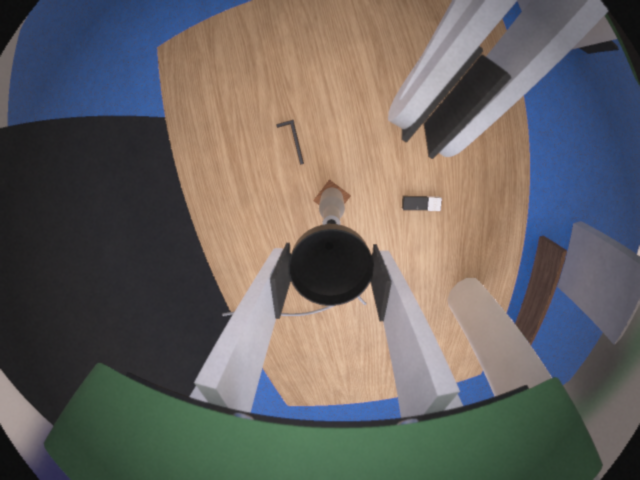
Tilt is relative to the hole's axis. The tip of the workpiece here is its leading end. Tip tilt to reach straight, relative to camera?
4° toward the camera.

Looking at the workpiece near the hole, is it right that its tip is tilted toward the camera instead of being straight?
No

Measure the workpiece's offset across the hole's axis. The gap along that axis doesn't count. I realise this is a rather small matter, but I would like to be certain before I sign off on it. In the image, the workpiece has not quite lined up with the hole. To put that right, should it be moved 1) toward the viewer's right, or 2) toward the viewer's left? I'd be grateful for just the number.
1

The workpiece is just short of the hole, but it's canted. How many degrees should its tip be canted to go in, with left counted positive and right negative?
-2°

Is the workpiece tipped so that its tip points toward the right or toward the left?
Its tip points toward the left.
